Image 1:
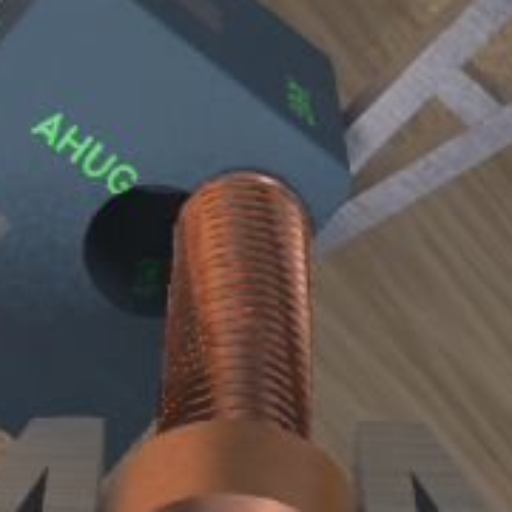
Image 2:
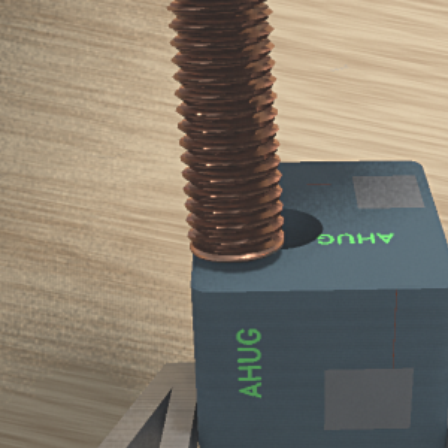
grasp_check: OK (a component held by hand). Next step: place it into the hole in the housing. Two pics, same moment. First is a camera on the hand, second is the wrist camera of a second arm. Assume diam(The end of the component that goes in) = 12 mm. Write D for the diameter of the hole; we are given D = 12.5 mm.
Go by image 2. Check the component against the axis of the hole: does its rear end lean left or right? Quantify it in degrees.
left, 2°

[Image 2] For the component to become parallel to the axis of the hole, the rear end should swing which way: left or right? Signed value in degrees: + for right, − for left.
+2

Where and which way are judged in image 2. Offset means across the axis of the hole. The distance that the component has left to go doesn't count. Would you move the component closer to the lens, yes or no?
No

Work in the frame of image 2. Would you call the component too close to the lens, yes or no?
Yes

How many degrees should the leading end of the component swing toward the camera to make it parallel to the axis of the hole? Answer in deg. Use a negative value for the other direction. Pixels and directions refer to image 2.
-6

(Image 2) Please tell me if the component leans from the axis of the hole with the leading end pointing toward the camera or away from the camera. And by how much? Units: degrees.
toward, 6°

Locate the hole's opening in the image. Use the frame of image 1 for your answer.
[154, 252]

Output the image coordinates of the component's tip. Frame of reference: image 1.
[243, 231]

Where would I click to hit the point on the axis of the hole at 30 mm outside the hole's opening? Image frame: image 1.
[145, 389]

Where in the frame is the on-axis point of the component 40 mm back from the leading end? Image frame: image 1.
[233, 470]

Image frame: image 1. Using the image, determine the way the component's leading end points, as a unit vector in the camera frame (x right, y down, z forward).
[0.01, -0.51, 0.86]

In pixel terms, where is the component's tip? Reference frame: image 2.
[236, 246]

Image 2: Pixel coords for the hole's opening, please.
[274, 228]

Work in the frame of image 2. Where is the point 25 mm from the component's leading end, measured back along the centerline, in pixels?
[221, 39]

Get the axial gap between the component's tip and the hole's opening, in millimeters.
0.7 mm

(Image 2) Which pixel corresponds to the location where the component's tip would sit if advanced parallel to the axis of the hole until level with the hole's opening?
[237, 251]

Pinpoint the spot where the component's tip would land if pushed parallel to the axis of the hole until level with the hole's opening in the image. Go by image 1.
[243, 228]

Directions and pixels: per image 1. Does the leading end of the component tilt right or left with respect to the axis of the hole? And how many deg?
right, 1°
